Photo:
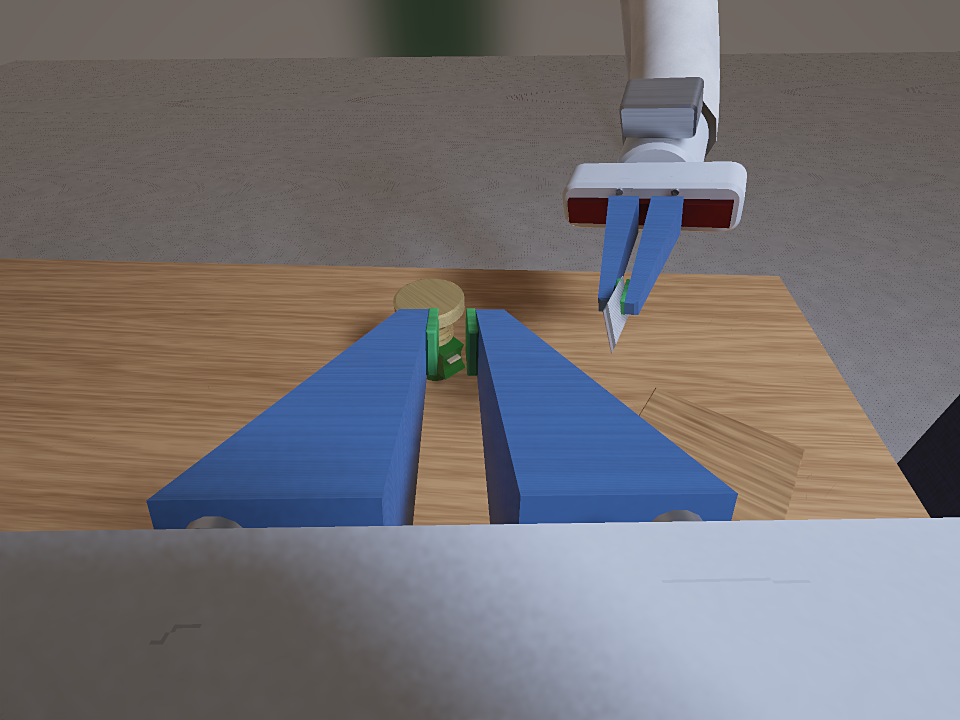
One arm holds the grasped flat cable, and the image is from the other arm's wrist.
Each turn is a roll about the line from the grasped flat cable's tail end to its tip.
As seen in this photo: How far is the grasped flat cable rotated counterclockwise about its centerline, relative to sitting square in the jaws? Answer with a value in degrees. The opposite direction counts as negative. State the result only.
13
